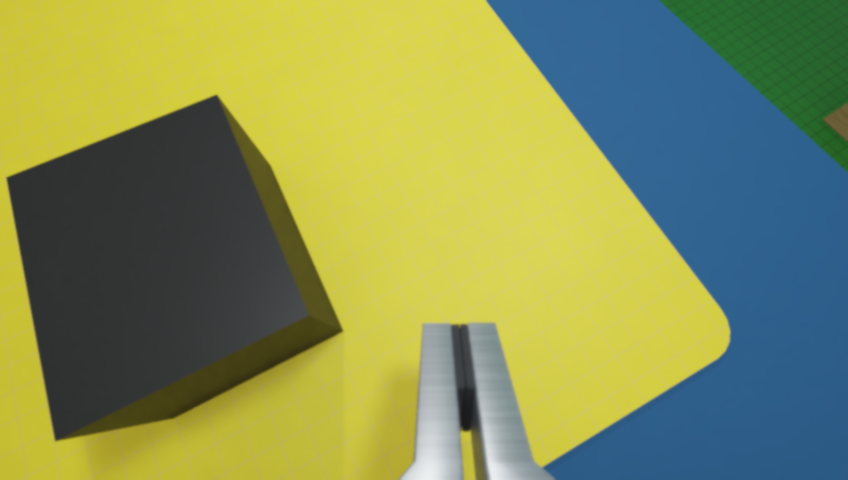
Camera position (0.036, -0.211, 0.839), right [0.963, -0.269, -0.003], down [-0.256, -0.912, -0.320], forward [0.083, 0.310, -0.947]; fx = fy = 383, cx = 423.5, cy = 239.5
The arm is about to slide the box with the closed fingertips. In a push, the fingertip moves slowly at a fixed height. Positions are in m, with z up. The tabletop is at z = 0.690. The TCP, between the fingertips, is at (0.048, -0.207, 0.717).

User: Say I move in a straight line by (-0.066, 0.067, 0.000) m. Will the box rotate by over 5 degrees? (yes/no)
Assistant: yes
